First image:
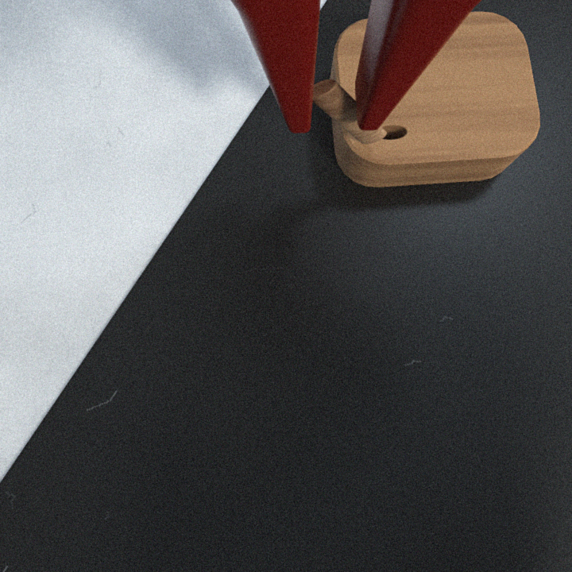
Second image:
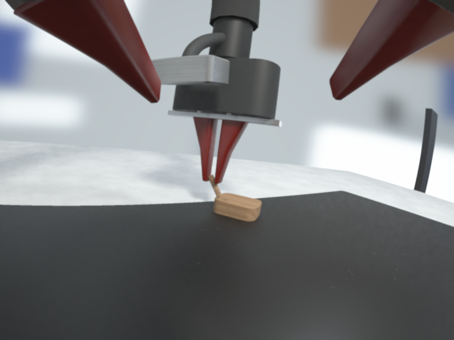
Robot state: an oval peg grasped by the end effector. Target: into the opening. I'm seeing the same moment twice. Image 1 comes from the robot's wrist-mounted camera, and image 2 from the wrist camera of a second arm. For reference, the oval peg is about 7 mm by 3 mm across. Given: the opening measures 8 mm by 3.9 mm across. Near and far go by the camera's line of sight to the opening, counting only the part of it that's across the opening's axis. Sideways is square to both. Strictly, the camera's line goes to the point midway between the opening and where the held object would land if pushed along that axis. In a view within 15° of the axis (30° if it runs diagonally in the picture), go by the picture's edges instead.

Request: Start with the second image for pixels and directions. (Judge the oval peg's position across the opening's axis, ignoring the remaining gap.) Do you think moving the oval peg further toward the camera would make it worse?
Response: Yes
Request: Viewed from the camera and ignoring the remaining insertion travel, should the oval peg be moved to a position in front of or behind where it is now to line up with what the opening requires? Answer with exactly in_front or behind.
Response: behind
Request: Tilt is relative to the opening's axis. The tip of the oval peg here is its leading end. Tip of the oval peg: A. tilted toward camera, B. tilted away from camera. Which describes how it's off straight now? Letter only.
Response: A
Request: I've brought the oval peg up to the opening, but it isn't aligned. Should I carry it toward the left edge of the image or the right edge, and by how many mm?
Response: The right edge, 6 mm
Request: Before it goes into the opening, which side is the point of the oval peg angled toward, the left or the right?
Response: It's angled toward the right.
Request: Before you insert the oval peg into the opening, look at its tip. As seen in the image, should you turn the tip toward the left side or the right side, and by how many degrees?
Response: The left side, 32 degrees
